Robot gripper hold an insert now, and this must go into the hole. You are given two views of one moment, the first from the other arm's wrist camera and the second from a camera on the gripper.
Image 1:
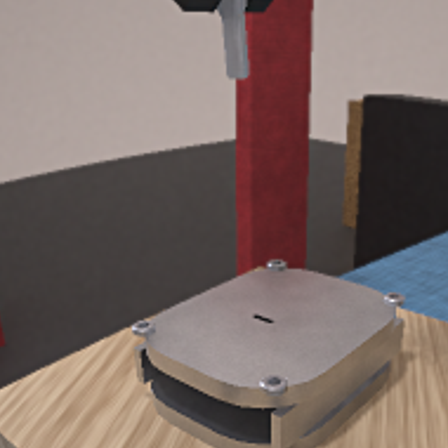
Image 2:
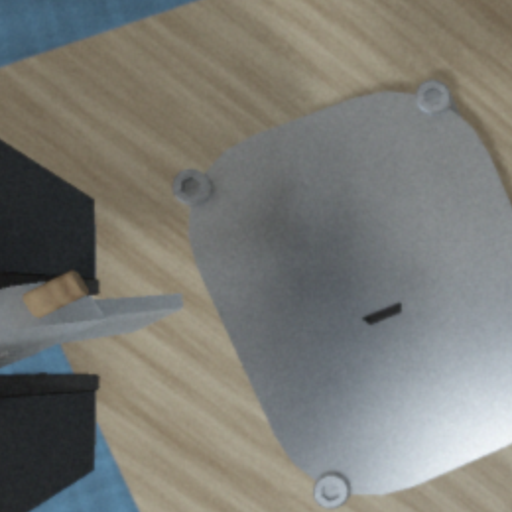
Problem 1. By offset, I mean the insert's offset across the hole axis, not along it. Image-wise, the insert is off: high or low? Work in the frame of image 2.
Low

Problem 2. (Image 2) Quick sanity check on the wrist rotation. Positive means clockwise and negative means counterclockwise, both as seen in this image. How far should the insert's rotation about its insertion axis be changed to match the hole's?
4°

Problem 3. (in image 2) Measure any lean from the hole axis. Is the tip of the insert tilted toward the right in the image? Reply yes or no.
yes

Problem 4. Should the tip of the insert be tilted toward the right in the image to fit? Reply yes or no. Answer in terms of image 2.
no

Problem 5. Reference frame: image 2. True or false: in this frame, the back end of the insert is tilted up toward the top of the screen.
False

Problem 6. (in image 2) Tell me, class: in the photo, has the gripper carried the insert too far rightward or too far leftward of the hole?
It has carried it too far leftward.

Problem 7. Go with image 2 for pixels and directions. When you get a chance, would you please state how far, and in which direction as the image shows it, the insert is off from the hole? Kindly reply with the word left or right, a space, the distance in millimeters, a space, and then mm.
left 12.7 mm

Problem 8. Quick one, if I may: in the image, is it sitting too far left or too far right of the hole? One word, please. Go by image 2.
left
